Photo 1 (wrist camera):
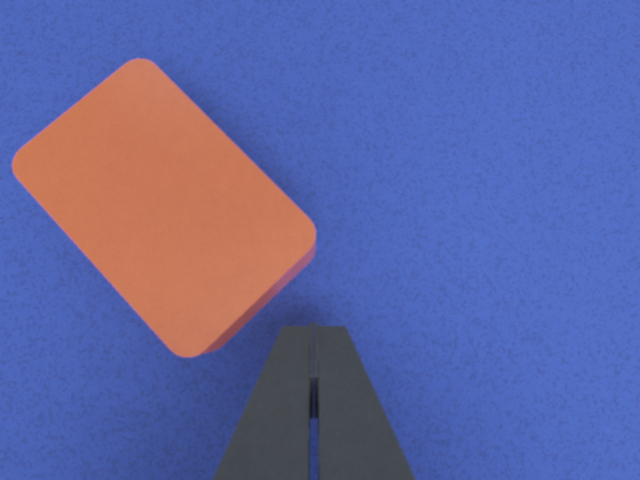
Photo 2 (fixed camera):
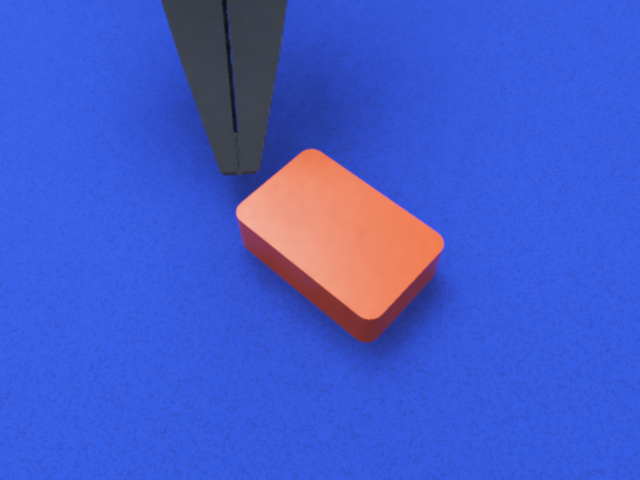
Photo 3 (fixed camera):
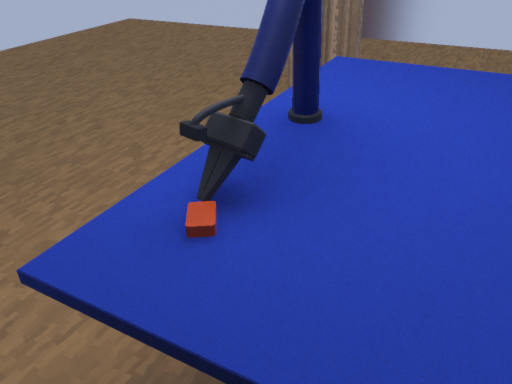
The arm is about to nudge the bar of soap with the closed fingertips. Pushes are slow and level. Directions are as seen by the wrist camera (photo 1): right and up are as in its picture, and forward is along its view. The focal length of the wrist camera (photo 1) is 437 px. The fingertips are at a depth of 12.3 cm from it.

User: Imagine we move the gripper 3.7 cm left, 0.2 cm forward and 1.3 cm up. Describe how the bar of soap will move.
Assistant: It slides, and turns clockwise by about 20° (seen from above).
